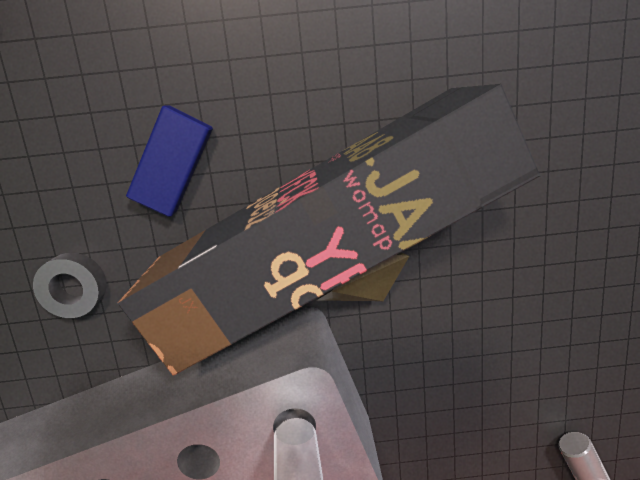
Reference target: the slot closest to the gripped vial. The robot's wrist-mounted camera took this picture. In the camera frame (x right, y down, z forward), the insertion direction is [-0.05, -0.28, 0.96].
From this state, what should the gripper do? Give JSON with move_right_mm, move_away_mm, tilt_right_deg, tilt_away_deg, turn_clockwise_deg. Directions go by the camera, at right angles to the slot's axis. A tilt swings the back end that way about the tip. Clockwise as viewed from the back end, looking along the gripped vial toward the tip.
{"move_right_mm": -0.2, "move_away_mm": -0.3, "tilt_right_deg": -3, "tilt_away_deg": 4, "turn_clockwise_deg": 0}
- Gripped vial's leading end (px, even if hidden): (295, 435)
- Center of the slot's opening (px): (294, 427)
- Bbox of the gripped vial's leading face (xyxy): [275, 418, 313, 452]
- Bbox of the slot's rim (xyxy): [272, 408, 316, 445]
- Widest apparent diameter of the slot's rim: 43 px
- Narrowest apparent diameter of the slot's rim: 36 px
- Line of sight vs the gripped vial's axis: 35°
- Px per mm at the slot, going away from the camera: 2.4
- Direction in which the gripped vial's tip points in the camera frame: [-0.10, -0.21, 0.97]
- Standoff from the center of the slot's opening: 4 mm
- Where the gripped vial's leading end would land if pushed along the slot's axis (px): (295, 427)
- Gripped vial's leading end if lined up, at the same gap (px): (294, 434)
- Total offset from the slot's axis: 0 mm
